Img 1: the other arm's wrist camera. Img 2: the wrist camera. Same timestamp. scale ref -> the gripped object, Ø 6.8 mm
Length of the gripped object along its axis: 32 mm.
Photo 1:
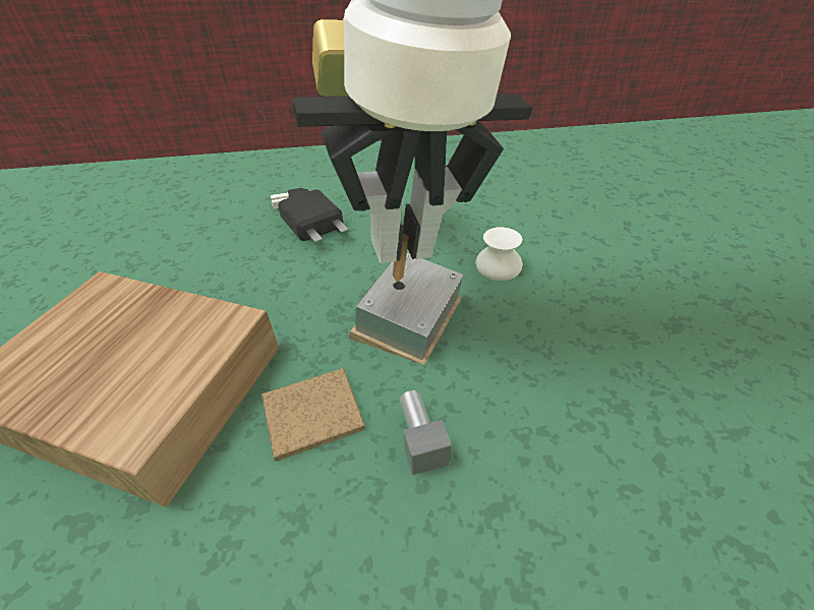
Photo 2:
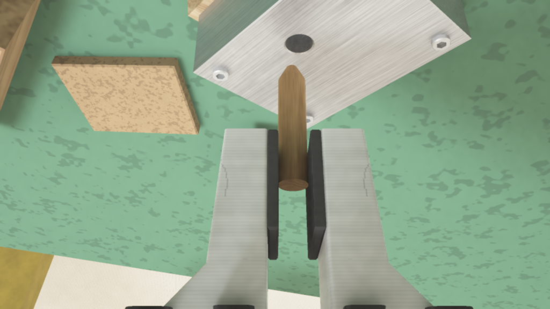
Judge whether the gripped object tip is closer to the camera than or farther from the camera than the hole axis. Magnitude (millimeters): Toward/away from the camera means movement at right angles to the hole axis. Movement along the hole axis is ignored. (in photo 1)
Closer, 2 mm

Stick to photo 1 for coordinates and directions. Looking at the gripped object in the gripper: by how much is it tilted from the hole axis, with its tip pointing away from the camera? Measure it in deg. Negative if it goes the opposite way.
+1

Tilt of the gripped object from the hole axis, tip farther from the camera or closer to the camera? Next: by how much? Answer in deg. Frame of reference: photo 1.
Farther, 1 deg

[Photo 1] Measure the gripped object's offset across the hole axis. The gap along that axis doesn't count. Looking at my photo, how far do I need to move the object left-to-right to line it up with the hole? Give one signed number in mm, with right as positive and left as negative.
+1 mm

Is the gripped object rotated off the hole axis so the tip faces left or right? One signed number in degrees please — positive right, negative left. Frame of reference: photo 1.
0
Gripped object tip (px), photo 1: [397, 279]
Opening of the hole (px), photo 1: [399, 285]
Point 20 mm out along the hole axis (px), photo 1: [402, 260]
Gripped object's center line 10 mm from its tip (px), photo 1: [398, 267]
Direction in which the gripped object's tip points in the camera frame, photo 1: [-0.10, 0.67, 0.74]
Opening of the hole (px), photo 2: [299, 44]
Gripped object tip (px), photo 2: [291, 68]
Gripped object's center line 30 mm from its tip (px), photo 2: [292, 175]
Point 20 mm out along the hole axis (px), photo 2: [301, 109]
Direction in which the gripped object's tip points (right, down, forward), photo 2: [0.01, -0.88, 0.47]
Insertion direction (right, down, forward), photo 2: [0.00, -0.87, 0.49]
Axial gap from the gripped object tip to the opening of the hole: 6 mm
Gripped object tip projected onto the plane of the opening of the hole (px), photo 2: [291, 48]
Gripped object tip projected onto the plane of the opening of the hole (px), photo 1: [396, 287]
